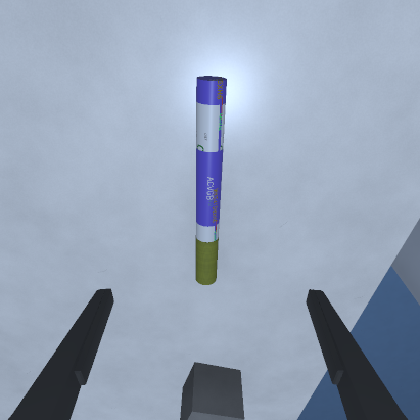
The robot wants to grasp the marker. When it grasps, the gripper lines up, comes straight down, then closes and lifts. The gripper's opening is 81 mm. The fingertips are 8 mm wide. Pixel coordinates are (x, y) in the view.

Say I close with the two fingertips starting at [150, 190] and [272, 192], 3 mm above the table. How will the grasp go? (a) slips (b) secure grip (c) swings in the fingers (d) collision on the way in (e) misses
b
